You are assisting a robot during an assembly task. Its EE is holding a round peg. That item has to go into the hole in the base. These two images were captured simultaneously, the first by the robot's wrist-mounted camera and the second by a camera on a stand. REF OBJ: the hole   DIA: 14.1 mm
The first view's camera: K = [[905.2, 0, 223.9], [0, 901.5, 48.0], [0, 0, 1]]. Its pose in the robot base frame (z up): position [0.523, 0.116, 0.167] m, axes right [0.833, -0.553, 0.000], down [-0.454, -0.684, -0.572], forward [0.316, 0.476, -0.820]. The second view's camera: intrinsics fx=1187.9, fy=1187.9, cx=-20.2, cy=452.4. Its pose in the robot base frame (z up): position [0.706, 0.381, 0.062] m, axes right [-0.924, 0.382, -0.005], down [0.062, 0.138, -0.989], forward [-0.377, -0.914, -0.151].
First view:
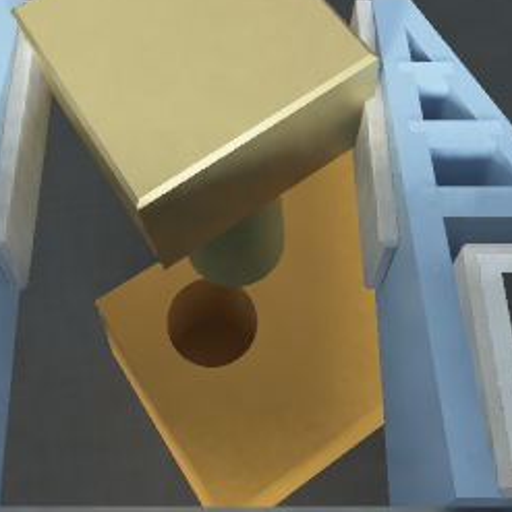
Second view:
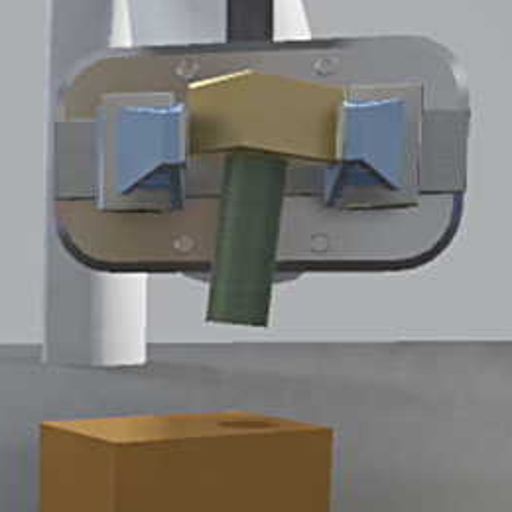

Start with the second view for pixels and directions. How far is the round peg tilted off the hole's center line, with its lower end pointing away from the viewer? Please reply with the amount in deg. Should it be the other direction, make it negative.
-3
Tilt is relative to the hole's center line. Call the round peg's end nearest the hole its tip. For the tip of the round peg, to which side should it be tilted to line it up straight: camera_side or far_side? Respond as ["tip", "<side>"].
["tip", "far_side"]
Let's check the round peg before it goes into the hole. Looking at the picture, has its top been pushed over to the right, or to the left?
Right
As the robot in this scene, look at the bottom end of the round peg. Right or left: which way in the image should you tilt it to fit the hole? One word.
right
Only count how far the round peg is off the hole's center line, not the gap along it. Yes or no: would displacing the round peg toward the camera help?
No
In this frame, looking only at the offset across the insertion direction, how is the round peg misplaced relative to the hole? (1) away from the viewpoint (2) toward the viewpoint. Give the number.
2
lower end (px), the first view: (234, 237)
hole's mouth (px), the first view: (212, 321)
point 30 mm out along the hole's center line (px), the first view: (209, 245)
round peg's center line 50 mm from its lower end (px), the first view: (188, 42)
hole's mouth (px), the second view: (247, 424)
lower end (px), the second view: (236, 324)
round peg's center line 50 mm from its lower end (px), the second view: (264, 95)
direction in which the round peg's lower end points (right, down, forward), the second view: [-0.09, 0.99, 0.12]
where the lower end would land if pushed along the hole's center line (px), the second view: (233, 426)
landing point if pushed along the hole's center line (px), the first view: (233, 295)
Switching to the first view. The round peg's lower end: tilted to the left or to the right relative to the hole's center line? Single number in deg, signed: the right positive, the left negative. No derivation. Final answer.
+5
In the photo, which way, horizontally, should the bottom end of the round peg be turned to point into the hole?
Left
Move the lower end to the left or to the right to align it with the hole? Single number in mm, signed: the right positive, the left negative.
-3.3
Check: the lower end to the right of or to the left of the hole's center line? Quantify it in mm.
right, 3.3 mm
